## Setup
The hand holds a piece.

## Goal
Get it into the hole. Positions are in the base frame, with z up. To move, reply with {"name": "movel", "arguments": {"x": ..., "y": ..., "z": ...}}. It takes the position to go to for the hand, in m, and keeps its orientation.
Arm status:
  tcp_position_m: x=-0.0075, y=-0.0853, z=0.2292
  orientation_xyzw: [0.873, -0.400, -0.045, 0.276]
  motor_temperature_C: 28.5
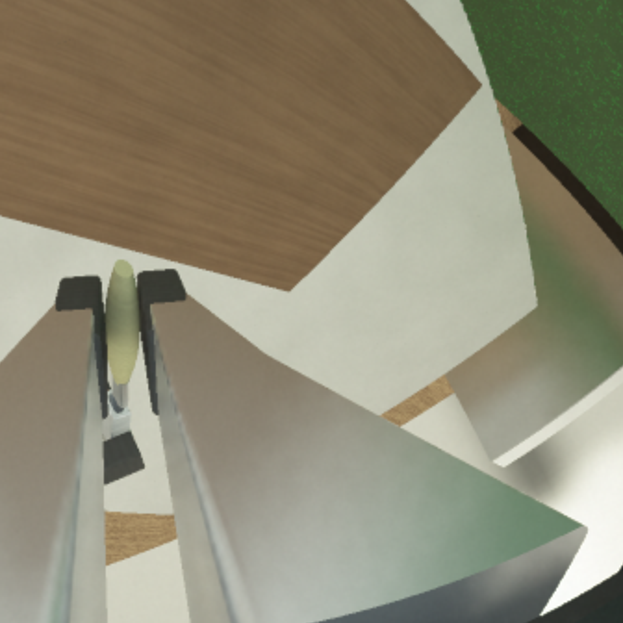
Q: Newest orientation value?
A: [0.873, -0.400, -0.045, 0.276]

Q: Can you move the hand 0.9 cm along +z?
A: {"name": "movel", "arguments": {"x": -0.0075, "y": -0.0853, "z": 0.2382}}
